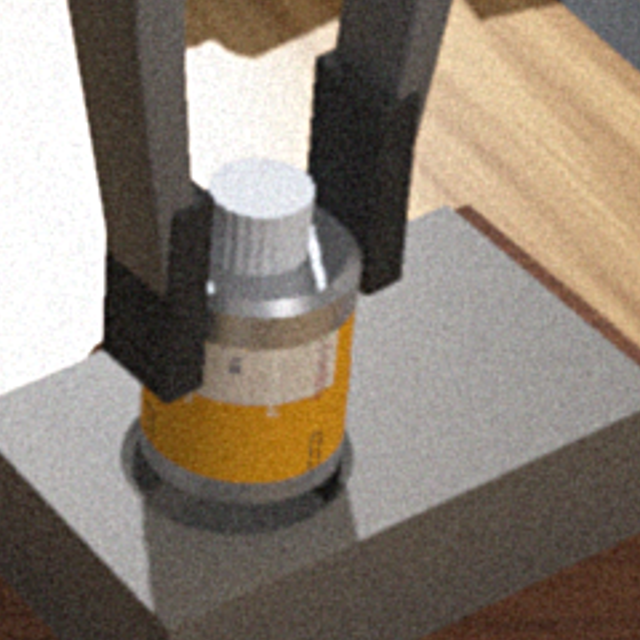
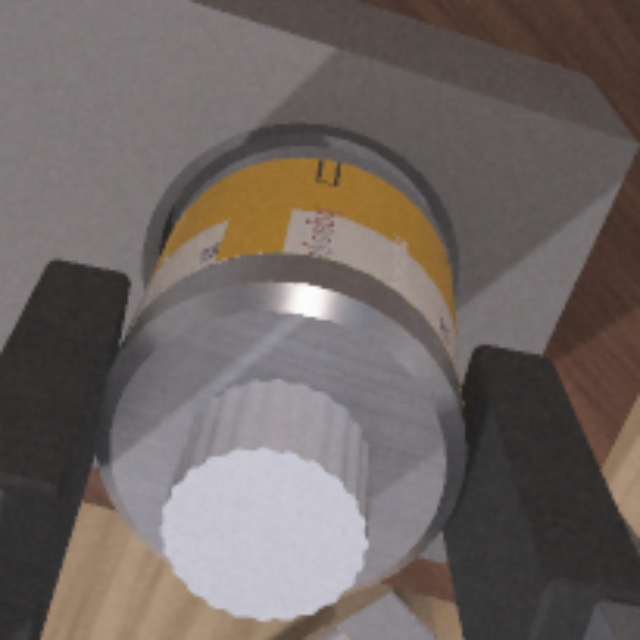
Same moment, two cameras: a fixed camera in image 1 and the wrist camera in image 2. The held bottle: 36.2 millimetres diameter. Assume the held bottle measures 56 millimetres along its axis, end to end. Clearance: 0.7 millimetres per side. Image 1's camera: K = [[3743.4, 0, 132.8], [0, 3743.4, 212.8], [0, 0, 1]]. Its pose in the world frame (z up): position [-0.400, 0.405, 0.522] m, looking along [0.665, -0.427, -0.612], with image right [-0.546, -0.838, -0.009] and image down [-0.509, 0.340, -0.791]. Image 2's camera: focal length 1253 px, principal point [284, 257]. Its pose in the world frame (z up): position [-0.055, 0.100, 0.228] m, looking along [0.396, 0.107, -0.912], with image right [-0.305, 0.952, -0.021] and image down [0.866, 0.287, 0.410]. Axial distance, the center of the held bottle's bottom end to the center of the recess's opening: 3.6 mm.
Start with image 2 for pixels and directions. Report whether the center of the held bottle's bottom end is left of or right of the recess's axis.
Right
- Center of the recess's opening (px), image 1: [236, 455]
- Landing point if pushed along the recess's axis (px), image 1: [239, 461]
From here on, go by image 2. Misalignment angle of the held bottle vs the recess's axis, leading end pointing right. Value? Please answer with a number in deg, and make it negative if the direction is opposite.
4
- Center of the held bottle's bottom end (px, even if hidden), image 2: [308, 275]
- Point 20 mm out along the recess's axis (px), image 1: [237, 369]
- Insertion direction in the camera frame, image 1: [0.01, 0.79, 0.61]
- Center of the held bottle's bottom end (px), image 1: [239, 446]
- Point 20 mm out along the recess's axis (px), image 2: [298, 346]
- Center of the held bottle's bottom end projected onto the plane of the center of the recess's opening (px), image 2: [308, 264]
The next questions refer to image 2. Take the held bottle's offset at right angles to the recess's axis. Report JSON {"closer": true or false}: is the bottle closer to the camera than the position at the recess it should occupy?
{"closer": true}
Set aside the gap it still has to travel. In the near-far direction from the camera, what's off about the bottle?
It's too near the camera.
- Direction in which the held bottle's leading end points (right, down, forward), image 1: [-0.05, 0.81, 0.58]
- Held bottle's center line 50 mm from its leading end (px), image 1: [258, 216]
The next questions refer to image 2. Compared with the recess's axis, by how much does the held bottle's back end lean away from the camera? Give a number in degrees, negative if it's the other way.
-1
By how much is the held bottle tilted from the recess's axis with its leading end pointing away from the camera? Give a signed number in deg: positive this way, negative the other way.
1
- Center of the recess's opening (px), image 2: [300, 274]
